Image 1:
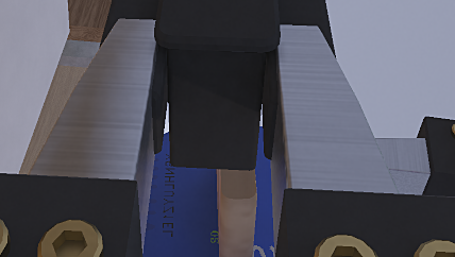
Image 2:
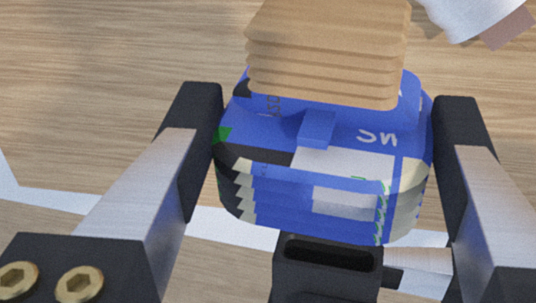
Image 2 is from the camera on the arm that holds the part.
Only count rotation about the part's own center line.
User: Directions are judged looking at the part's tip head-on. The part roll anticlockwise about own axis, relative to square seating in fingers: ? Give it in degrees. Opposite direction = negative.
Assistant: +9
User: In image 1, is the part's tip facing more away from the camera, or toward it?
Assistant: Toward
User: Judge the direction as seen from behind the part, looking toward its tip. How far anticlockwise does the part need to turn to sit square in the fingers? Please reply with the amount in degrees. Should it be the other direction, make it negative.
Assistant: +9
